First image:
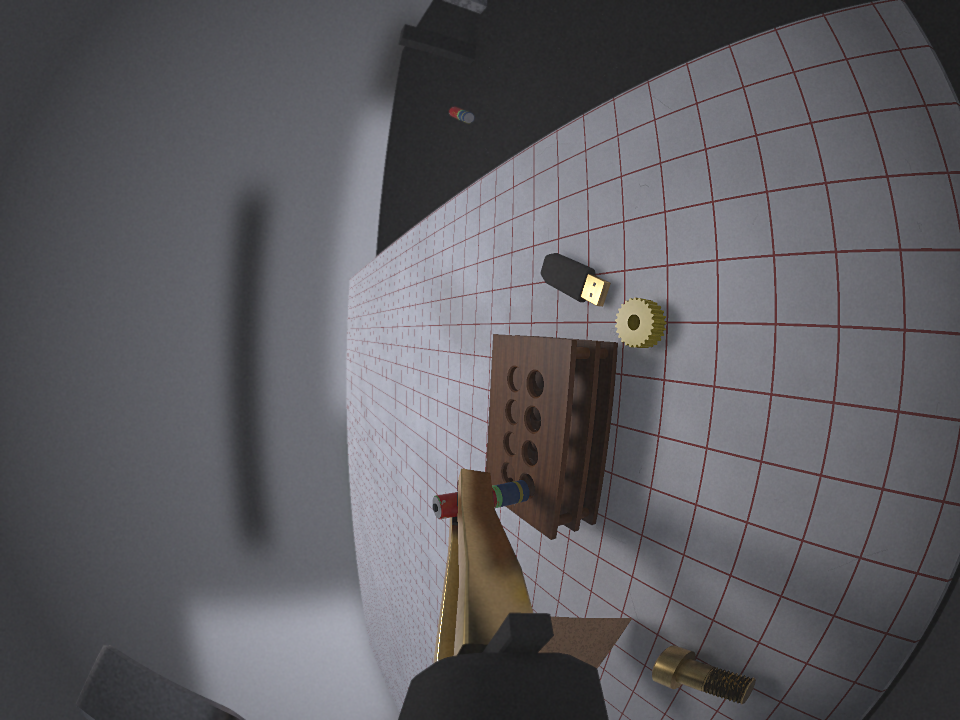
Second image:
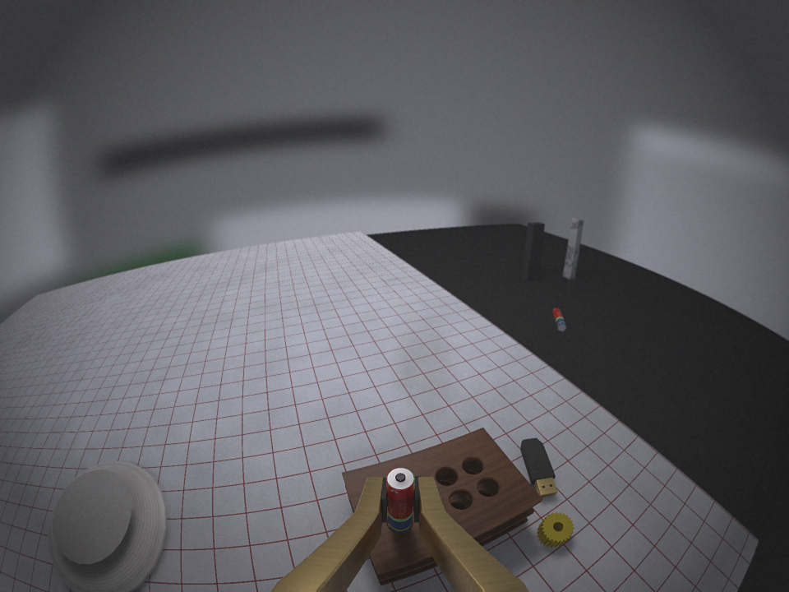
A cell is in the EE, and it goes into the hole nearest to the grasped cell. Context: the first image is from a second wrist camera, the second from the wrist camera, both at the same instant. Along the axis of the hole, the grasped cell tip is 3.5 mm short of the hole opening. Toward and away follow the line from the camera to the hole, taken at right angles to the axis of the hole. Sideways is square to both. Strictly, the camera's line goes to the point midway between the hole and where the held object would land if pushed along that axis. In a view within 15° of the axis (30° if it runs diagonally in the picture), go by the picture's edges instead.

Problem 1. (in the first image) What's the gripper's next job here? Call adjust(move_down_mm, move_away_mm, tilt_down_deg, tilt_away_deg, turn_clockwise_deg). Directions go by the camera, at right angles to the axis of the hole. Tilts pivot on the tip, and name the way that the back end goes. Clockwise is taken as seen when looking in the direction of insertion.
adjust(-2.0, 1.7, 0, 0, 0)
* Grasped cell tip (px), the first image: x=523, y=490
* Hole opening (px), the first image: x=526, y=485
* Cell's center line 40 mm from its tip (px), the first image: x=445, y=506
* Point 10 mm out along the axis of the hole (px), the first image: x=509, y=489
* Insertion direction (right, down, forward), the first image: [0.88, 0.00, 0.48]
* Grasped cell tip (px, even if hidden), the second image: x=400, y=524
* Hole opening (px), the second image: x=400, y=522
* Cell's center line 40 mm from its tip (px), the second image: x=400, y=483
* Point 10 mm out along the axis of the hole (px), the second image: x=400, y=514
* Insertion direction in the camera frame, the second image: [0.01, 0.91, 0.41]
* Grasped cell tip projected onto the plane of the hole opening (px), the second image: x=400, y=527
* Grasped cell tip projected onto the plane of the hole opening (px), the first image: x=529, y=489
